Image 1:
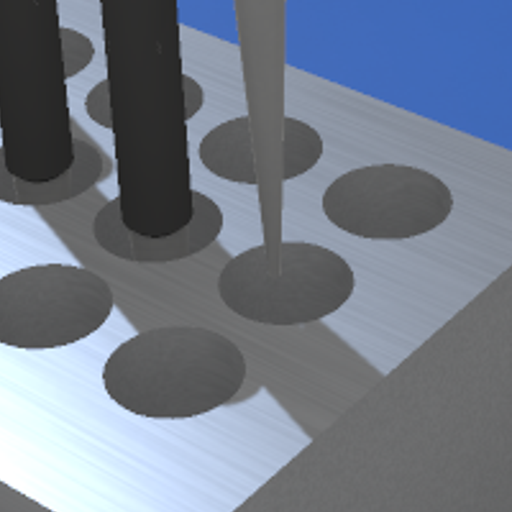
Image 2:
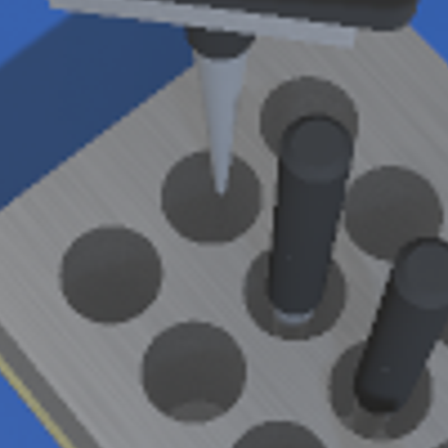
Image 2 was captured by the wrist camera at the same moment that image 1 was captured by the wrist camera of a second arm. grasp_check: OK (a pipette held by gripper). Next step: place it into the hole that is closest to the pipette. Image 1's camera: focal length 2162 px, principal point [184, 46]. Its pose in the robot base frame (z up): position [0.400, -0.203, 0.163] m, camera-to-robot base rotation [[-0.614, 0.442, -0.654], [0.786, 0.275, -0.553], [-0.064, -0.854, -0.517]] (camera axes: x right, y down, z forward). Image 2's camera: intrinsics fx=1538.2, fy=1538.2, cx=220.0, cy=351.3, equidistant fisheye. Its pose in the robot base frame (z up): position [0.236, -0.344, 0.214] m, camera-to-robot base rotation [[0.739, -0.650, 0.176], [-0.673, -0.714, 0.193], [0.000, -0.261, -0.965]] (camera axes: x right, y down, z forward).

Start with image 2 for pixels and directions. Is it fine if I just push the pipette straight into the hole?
Yes. It's lined up and straight, so push it straight in.
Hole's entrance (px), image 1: [286, 282]
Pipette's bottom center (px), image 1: [274, 274]
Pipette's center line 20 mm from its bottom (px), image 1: [264, 81]
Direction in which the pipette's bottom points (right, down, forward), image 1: [0.06, 0.85, 0.52]
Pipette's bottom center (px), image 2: [220, 189]
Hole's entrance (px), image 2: [211, 196]
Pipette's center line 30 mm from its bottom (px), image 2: [220, 79]
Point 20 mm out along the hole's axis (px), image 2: [210, 128]
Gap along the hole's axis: 1.3 mm
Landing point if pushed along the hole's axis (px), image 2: [220, 193]
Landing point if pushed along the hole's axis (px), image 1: [275, 286]
